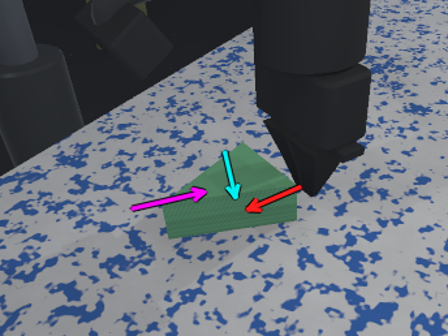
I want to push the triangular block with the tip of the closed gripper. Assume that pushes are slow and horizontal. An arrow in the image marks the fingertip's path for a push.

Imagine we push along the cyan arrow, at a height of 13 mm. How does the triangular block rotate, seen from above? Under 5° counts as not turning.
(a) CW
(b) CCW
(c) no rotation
a
